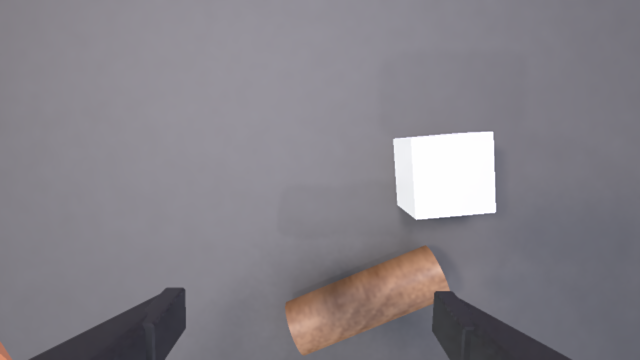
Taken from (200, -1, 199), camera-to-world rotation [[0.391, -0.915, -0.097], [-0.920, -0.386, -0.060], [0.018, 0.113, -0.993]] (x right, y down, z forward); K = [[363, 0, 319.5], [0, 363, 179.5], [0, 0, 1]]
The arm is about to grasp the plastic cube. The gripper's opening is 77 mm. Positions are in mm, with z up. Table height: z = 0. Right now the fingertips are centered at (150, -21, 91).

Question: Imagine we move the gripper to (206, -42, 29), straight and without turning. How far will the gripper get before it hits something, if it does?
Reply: About 76 mm

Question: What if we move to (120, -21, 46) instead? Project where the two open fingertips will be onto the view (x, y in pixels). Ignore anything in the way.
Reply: (197, 322) and (370, 324)

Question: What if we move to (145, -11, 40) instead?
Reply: (201, 258) and (371, 260)
